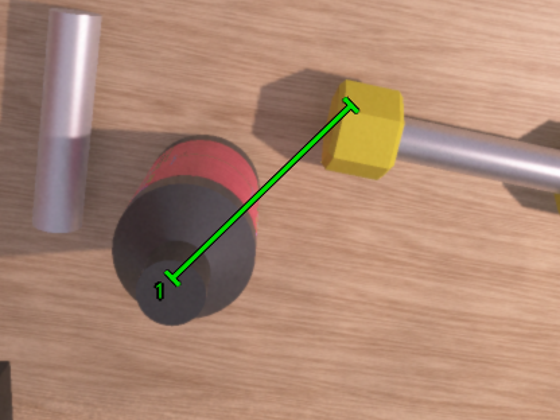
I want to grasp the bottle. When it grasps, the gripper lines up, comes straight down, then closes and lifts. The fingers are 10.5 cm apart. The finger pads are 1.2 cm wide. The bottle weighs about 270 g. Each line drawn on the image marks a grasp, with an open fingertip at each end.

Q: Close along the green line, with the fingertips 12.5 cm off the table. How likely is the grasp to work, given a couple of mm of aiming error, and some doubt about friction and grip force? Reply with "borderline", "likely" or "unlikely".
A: unlikely
